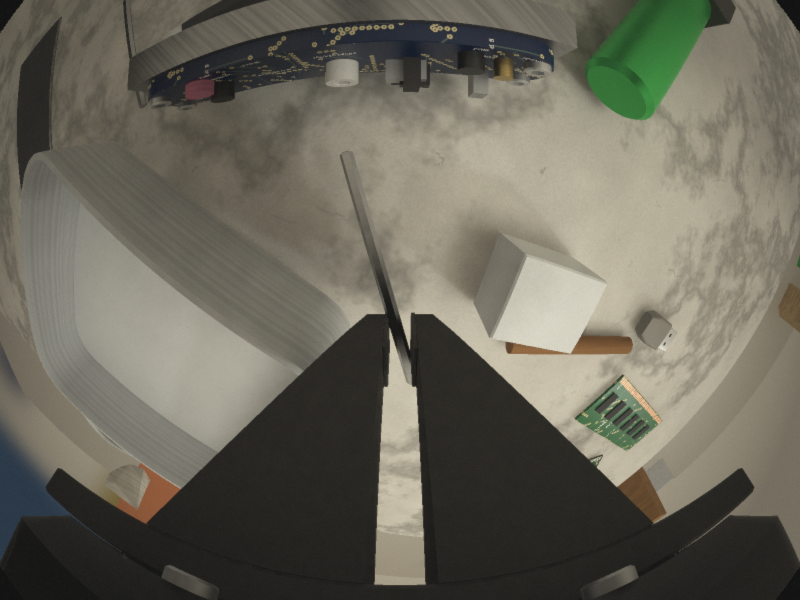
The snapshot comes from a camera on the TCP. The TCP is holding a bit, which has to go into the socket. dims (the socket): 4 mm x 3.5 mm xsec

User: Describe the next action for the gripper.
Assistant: Tilt the bit's rear end 13.0° left and 14.8° away from the camera, pivoting on its tip. Move the bit 0.7 mm left and 3.0 mm toward the camera. Then push it straight in.
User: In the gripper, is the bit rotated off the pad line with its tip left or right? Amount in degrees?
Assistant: Left, 15.5°
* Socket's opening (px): x=342, y=83
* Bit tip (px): x=345, y=152
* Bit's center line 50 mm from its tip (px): x=399, y=337
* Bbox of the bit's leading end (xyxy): [339, 150, 352, 155]
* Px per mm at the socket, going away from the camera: 1.0
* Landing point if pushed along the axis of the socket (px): x=345, y=85
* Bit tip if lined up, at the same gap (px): x=342, y=152
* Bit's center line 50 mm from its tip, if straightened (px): x=355, y=326
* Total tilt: 19.7°
